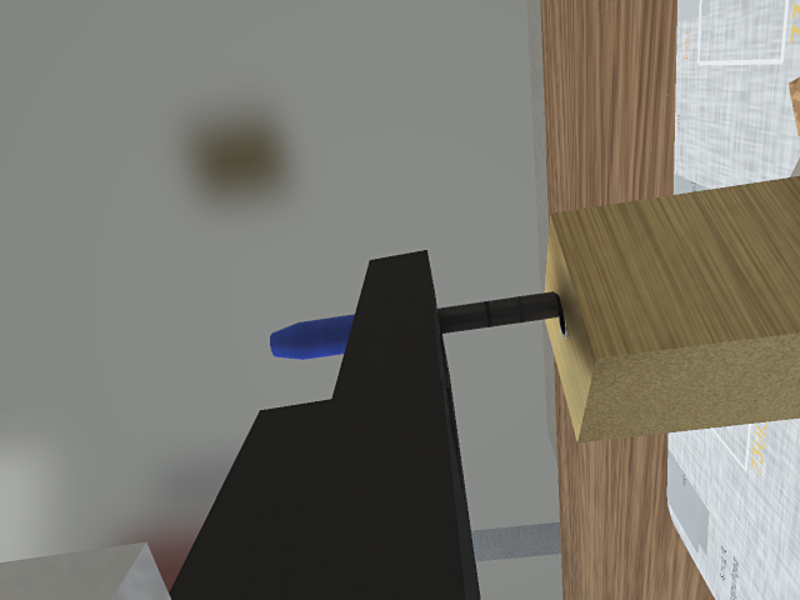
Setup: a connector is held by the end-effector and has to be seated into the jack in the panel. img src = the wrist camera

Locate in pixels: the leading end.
(559, 303)
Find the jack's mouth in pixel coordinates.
(562, 321)
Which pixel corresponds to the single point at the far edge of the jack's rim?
(559, 321)
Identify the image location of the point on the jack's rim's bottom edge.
(564, 334)
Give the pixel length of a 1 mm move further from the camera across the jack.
0.8
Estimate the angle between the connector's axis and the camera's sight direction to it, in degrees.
80°
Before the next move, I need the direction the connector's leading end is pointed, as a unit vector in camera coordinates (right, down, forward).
[0.98, -0.15, -0.11]
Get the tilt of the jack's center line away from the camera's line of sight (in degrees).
80°
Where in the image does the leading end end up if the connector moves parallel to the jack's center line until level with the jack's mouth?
(560, 303)
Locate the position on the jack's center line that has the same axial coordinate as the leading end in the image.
(561, 321)
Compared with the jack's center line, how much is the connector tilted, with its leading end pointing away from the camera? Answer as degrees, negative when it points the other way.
-1
